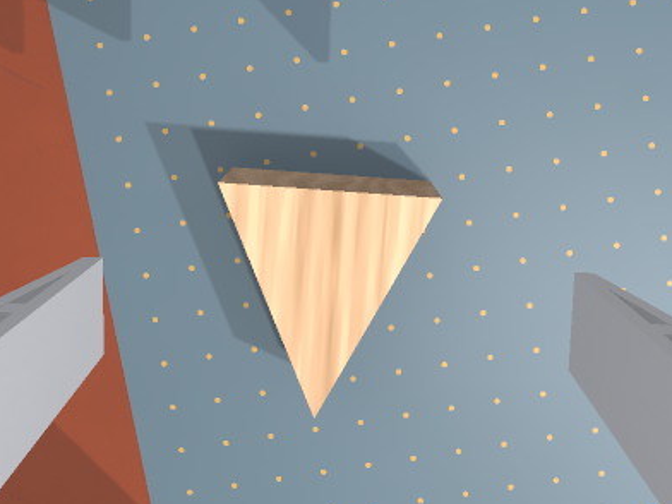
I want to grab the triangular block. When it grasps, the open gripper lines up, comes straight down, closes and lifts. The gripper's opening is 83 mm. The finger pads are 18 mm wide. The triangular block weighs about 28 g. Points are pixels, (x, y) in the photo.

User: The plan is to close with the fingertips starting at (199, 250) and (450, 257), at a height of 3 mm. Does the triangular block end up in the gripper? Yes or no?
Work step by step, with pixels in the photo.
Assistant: Way in: clear.
The fingers overlap it by 17 mm from their tips.
Width at the pads: 49 mm
Once gripped, the pads press on it about 25° from head-on.
Weight: about 28 g
Center of mass: (325, 254), 3 mm horizontally from the middle of where it's gripped
The pads can hold that.
Answer: Yes
